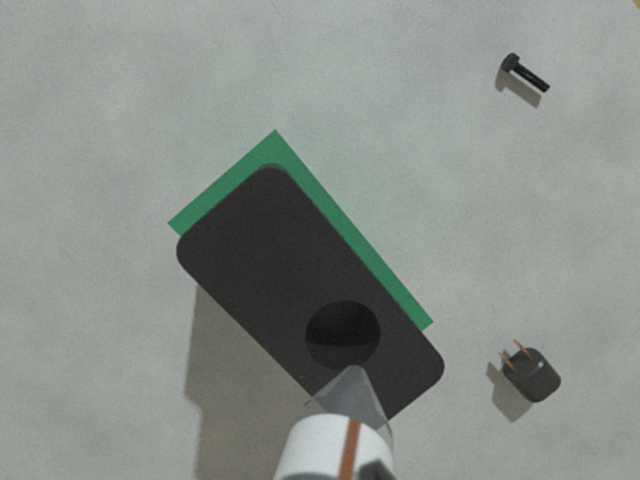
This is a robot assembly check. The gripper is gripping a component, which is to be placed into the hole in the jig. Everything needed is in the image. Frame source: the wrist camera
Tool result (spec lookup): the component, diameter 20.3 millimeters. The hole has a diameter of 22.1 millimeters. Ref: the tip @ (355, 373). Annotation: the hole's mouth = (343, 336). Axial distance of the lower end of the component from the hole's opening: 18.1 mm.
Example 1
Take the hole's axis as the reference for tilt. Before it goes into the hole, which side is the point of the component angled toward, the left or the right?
It's angled toward the right.
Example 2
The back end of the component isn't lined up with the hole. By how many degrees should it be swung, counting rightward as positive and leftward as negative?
+21°
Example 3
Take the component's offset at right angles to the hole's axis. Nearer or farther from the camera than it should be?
farther
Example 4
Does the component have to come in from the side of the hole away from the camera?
Yes
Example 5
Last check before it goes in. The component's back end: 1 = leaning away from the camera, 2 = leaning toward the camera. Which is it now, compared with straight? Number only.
1
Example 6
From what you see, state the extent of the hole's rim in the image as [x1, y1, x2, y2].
[305, 300, 380, 370]
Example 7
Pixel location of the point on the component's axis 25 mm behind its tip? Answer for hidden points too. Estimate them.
(336, 464)
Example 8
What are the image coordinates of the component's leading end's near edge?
(352, 365)
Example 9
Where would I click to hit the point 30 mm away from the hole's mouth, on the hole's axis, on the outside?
(367, 401)
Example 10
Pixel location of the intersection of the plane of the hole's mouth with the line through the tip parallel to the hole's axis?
(342, 338)
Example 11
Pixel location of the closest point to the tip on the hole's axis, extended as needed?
(355, 370)
